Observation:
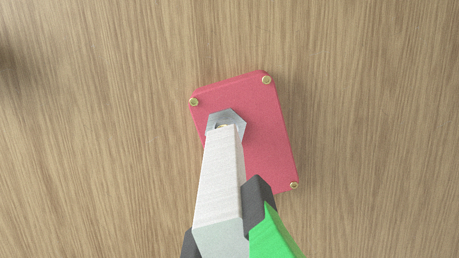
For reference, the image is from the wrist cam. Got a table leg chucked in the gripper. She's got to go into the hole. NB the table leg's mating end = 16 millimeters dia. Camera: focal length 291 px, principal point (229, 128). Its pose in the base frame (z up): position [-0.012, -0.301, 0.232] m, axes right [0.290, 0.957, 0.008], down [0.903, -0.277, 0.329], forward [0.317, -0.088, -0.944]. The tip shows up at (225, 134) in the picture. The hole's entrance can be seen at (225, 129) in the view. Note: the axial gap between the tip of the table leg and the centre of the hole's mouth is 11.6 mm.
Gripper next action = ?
It's lined up and straight, so push it straight in.

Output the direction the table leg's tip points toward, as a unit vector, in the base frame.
[0.00, 0.00, -1.00]

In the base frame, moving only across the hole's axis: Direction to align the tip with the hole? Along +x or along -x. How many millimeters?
0.0 mm

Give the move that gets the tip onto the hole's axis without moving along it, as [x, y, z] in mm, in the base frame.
[0.0, 0.1, 0.0]
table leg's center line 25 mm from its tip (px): (225, 147)
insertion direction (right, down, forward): [-0.01, -0.33, 0.94]
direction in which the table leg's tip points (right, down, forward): [-0.01, -0.33, 0.94]
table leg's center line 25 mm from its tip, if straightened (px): (225, 147)
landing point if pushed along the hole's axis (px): (225, 129)
